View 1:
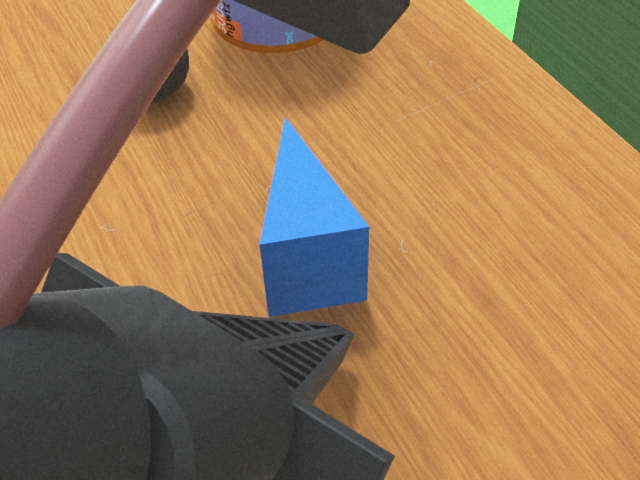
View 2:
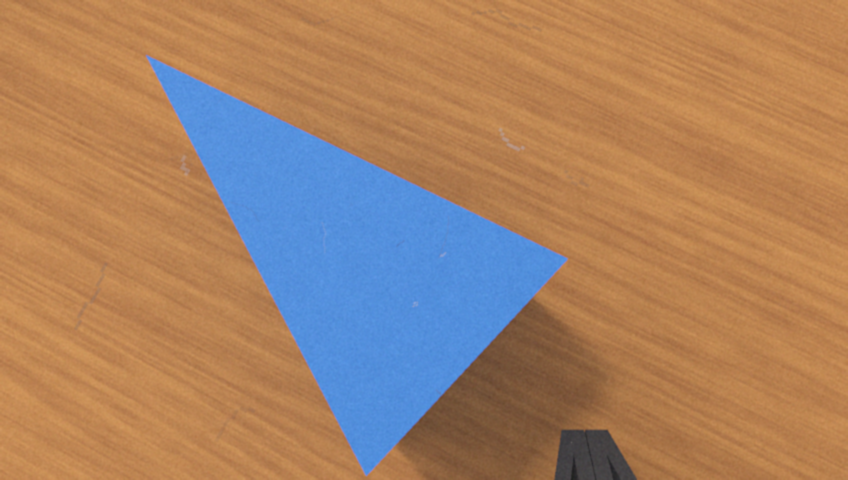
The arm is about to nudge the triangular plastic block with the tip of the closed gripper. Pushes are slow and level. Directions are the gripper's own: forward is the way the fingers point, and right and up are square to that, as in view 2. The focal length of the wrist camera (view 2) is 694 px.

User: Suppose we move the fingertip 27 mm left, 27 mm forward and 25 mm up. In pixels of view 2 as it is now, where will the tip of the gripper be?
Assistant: (428, 247)

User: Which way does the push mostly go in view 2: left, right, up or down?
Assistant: up

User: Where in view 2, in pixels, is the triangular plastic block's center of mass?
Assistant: (370, 275)

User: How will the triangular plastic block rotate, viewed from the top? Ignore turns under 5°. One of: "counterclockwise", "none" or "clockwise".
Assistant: counterclockwise

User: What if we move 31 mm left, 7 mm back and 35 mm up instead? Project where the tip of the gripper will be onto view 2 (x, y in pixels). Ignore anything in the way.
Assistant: (398, 338)
